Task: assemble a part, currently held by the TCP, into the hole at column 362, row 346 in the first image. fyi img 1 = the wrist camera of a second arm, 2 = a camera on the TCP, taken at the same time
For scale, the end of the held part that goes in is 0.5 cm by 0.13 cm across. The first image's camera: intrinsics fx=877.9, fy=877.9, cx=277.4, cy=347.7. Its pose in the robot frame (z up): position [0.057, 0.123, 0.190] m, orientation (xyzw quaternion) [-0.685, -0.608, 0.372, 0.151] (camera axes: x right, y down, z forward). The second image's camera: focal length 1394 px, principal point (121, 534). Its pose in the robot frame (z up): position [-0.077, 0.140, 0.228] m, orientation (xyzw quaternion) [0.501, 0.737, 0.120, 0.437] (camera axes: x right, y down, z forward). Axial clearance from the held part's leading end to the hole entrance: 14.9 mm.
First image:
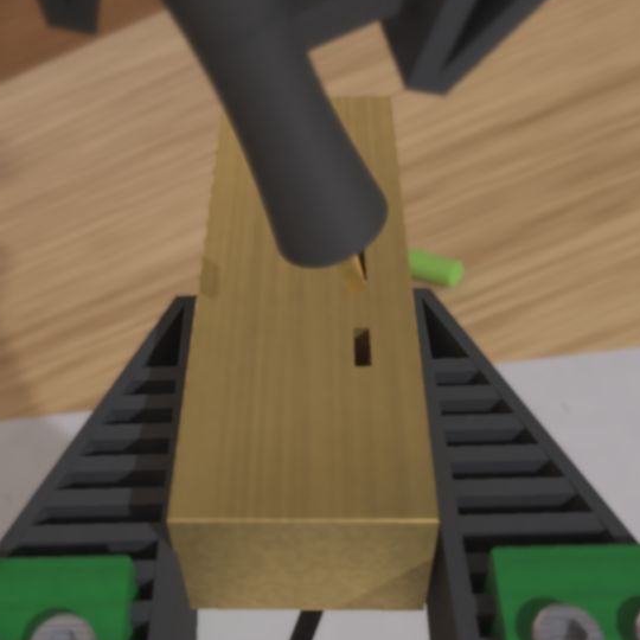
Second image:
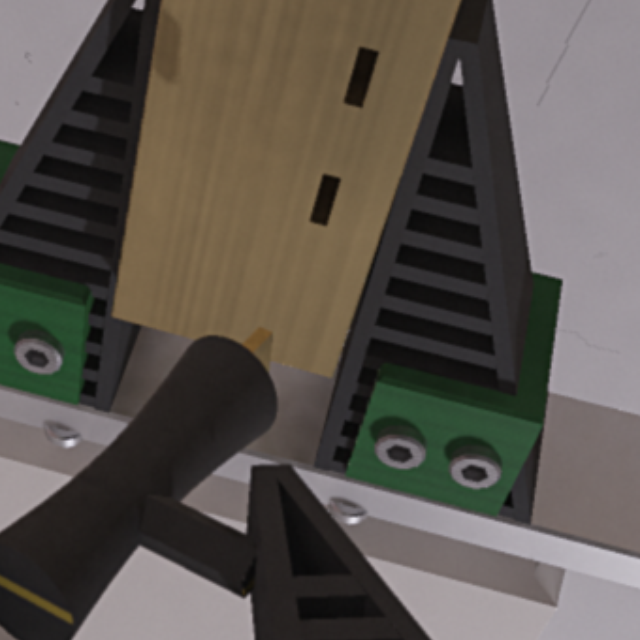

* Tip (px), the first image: (354, 273)
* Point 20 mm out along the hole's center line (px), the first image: (369, 181)
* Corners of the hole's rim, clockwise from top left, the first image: (352, 327), (369, 327), (372, 366), (354, 366)
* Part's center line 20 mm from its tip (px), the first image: (260, 69)
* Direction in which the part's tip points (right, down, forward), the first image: [0.38, 0.64, 0.67]
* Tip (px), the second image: (264, 351)
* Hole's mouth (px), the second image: (324, 200)
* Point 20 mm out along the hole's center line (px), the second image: (283, 345)
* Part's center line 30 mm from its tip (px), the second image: (53, 565)
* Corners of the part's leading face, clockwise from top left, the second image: (260, 325), (274, 331), (269, 377), (255, 371)
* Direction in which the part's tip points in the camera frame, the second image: [0.57, -0.59, 0.56]
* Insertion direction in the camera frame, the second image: [0.26, -0.73, 0.63]
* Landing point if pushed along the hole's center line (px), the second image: (296, 247)
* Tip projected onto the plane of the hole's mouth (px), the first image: (350, 390)
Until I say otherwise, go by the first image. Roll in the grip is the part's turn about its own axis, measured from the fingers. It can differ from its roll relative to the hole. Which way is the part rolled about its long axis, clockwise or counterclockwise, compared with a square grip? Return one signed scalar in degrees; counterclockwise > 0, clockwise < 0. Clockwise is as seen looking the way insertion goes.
-2
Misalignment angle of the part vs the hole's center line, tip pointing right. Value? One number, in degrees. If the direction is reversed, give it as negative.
20
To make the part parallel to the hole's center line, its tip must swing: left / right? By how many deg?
Left, 20°
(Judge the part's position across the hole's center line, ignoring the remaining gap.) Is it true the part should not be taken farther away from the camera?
No
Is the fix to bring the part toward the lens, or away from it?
Away from the lens, 5.8 mm.
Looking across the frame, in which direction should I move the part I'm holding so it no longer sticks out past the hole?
To the right.
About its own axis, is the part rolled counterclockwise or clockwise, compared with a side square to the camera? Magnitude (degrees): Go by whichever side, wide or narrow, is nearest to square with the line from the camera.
Clockwise, 6°
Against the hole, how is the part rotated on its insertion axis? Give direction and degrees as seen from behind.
Anticlockwise 8°
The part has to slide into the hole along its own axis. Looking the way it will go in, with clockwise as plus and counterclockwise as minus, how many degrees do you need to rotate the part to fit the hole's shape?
+8°
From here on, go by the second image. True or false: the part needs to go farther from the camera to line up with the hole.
False
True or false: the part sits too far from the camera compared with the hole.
True
